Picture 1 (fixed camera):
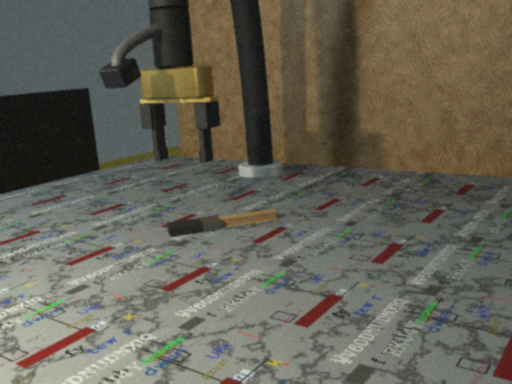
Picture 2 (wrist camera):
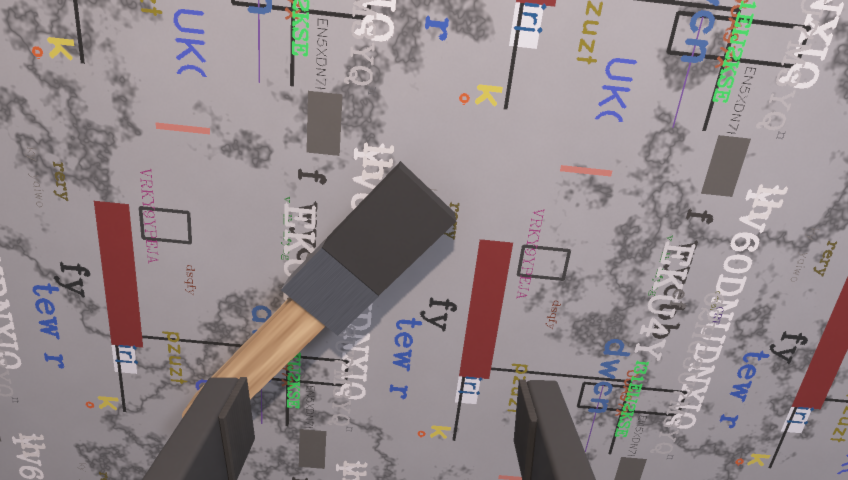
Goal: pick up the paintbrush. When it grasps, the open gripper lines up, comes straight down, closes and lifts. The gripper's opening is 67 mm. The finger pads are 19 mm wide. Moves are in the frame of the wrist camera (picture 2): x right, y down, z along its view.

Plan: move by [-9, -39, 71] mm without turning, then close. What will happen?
The fingers miss it, and close on air.
